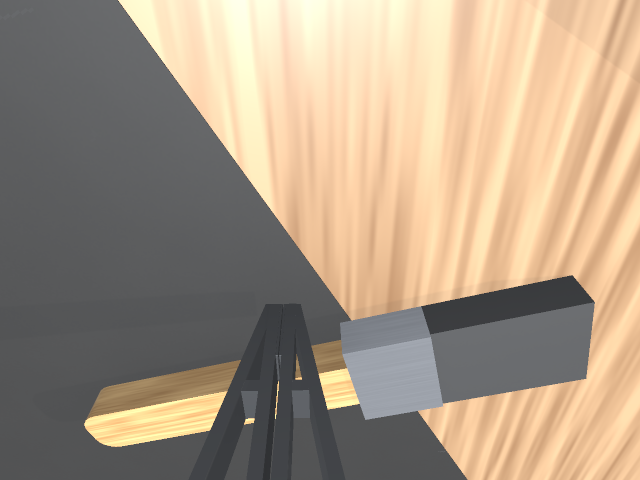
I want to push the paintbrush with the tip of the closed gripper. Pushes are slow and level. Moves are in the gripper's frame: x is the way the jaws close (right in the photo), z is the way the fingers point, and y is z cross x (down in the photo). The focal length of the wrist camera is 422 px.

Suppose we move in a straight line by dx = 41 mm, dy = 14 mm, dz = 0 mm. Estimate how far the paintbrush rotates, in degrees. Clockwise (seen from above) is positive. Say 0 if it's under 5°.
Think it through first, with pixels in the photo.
The push goes from (284, 316) to (416, 348).
In the photo, it goes mostly right.
The center of mass is at (350, 372).
The push's line passes above the center of mass.
Pushing right, above the center of mass, turns it clockwise.
Answer: 10
